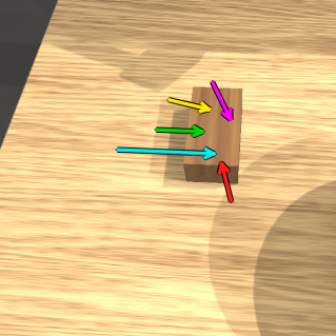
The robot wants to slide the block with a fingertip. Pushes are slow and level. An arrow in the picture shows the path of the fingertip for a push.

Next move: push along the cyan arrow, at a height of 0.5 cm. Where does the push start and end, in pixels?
From (117, 149) to (213, 153)

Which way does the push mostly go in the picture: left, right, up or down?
right

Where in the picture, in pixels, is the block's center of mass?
(215, 134)

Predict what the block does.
It slides, and turns counterclockwise by about 35° (seen from above).
